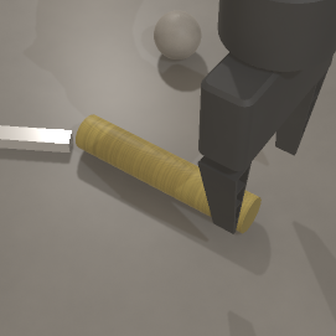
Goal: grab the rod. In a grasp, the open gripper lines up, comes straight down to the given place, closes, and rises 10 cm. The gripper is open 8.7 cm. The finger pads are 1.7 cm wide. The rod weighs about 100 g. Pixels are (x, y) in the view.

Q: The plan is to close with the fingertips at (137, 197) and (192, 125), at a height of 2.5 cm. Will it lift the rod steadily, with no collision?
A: No.
